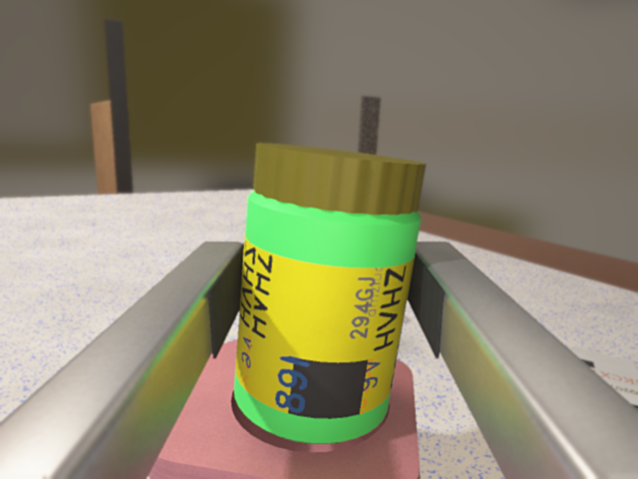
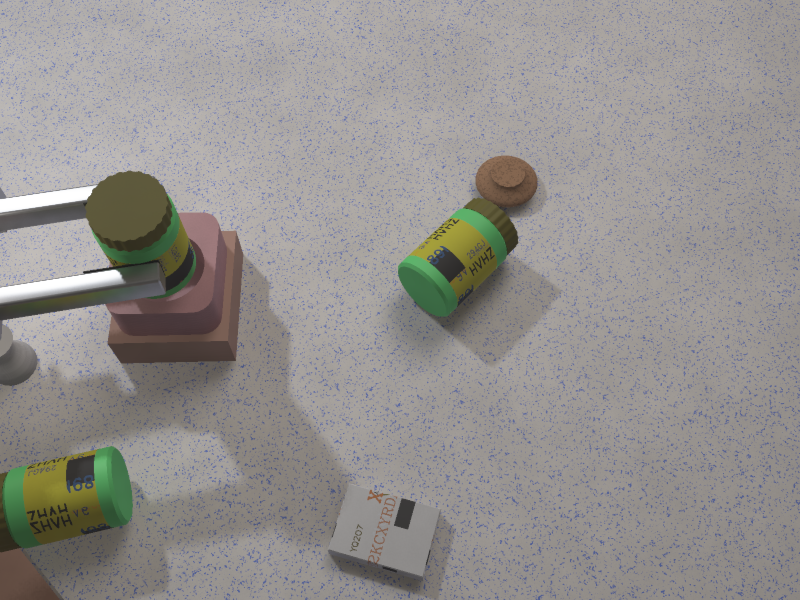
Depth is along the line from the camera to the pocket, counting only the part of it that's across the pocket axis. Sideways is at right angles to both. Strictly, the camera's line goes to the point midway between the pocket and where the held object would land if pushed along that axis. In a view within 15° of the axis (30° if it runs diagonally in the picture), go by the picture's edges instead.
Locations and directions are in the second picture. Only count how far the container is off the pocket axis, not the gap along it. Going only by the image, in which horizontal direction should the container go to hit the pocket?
Rightward
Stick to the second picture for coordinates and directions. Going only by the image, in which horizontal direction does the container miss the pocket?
Leftward
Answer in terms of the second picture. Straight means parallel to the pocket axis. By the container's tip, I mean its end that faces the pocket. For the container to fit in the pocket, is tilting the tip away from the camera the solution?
No
